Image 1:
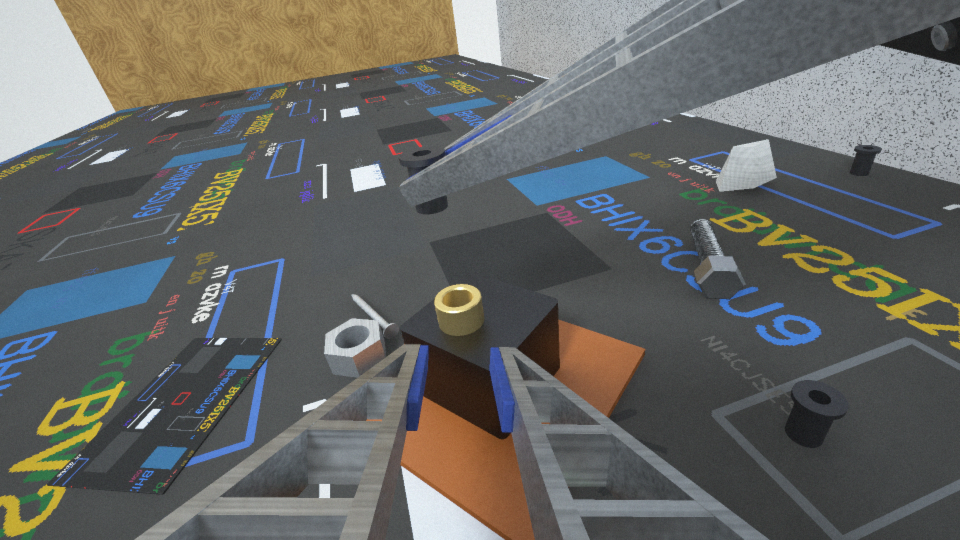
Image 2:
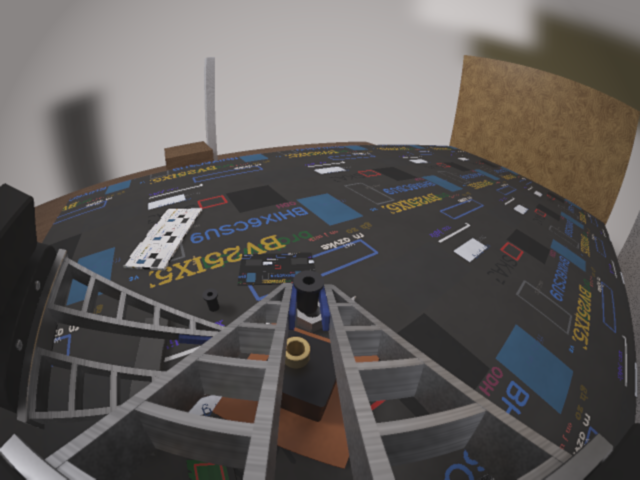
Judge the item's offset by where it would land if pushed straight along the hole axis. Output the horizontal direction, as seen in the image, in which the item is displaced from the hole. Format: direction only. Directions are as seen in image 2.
right
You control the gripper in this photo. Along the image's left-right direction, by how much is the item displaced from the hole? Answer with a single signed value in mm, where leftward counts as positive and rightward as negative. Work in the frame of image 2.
-6 mm
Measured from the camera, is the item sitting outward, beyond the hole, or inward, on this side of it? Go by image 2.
Outward
